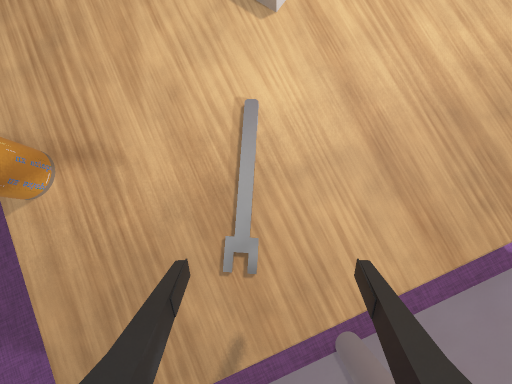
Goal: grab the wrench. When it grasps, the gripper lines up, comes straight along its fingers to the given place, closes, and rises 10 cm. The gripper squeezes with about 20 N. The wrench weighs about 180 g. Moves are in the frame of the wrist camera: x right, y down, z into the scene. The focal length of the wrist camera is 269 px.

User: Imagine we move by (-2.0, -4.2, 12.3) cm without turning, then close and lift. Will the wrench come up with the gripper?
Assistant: Yes.

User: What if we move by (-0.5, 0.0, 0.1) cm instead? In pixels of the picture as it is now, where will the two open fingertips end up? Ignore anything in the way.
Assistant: (179, 266) and (344, 266)
